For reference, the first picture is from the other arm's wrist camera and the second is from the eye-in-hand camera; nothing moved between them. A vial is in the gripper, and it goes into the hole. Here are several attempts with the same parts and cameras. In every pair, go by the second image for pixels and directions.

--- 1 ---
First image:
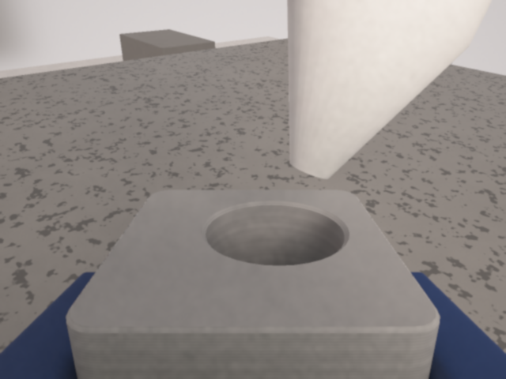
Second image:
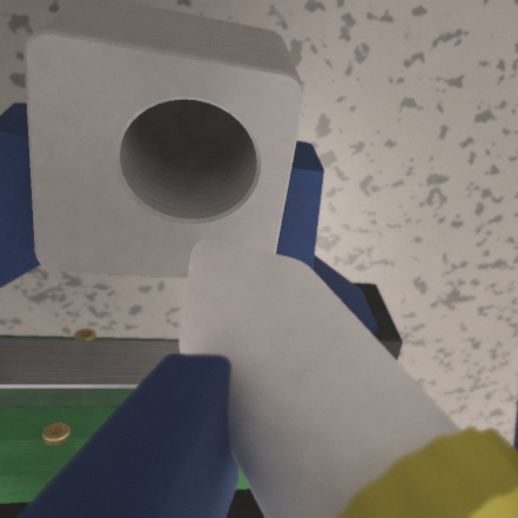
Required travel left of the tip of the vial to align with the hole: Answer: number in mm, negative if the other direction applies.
+3.1
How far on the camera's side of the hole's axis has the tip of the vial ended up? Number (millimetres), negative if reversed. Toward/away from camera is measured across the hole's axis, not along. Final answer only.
-9.4
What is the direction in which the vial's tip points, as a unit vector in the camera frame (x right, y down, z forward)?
[-0.56, -0.48, 0.68]

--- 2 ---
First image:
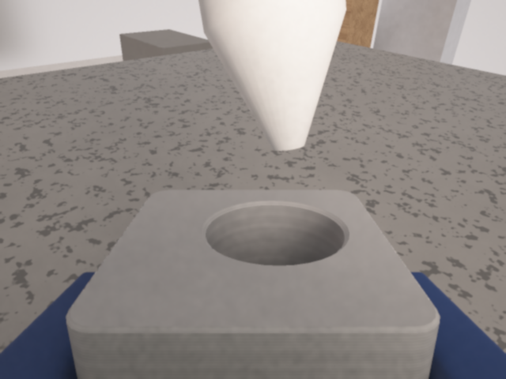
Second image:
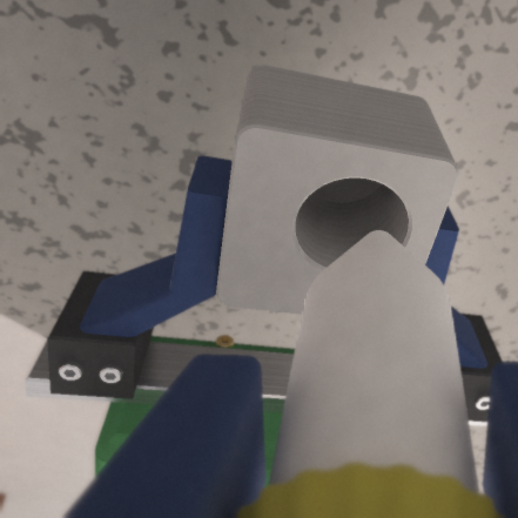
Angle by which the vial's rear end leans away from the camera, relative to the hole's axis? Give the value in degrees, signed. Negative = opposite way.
-5
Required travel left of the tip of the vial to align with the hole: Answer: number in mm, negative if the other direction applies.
+4.2
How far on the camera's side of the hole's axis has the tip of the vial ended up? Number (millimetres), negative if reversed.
+4.5
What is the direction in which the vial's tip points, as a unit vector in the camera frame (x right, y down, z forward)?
[0.02, -0.52, 0.85]

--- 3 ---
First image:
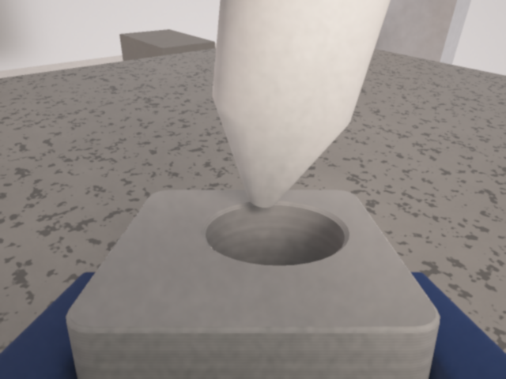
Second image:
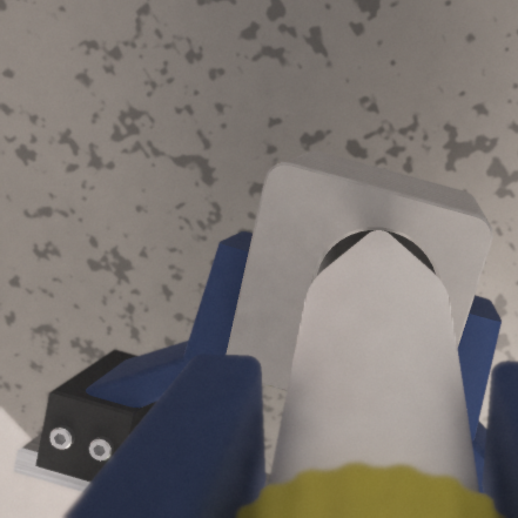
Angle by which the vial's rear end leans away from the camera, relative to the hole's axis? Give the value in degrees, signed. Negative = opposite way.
+18
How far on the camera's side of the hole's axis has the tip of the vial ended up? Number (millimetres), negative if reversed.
+8.8
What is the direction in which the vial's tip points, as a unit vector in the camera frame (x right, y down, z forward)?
[0.02, -0.52, 0.85]
